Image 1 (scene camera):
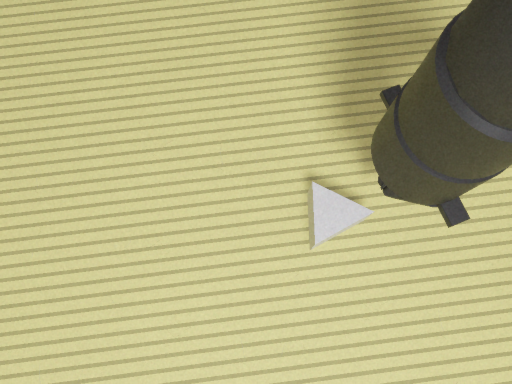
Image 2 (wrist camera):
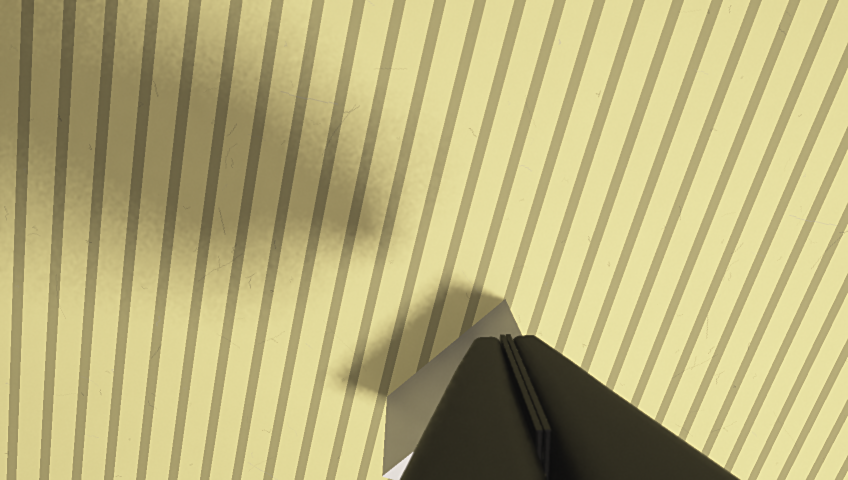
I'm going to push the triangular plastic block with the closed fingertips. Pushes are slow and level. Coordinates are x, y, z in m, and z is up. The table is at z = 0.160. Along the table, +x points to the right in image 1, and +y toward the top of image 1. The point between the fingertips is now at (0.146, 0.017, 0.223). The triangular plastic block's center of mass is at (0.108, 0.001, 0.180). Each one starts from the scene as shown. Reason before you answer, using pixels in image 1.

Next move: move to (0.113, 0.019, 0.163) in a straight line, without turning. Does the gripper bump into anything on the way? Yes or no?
Path of the gripper's tip: (389, 185) to (332, 200)
Height above the table: 0.063 m to 0.003 m
After 0.033 m, a finger hits the triangular plastic block at (357, 203).
Answer: Yes

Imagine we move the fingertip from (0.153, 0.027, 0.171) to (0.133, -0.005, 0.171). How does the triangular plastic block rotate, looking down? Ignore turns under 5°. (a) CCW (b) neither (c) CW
Center of mass: (330, 216)
Path: (379, 189) to (358, 226)
Looking along the push, its line passes 0.025 m left of the center of mass.
Pushing on the left turns it clockwise.
Answer: c
